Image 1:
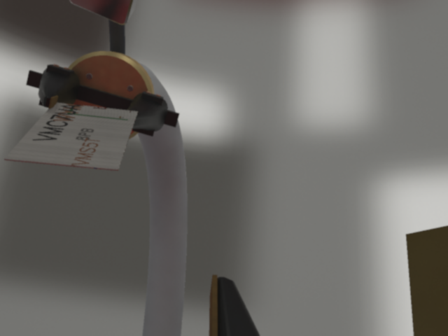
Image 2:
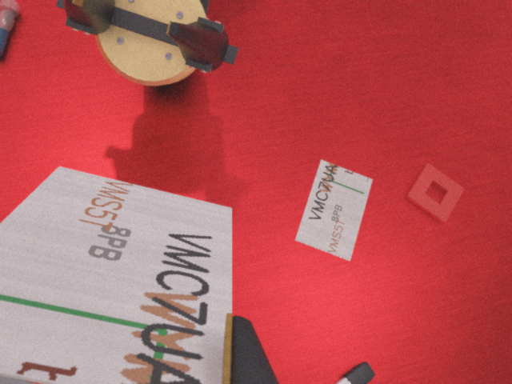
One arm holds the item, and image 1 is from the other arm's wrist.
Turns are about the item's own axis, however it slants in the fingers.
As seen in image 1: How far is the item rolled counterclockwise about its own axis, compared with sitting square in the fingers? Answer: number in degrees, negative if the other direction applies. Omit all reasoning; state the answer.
10
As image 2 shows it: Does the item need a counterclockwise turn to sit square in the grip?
yes
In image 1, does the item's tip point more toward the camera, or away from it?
toward
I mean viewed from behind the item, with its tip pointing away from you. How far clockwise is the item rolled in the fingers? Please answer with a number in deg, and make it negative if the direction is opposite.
10
